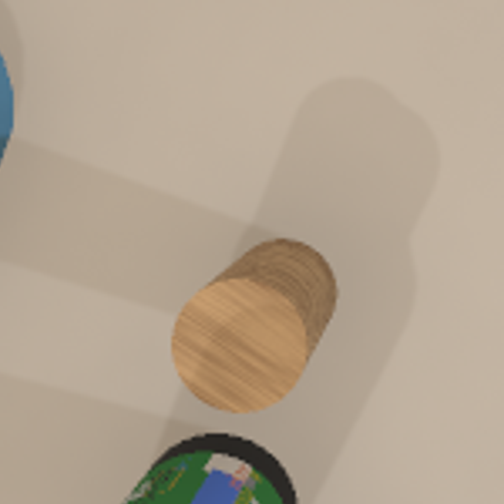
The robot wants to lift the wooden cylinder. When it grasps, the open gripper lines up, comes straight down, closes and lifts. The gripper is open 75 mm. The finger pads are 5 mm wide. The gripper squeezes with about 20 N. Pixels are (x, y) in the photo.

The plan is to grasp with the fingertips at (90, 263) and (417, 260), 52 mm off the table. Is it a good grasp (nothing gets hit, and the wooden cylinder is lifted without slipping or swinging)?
No.
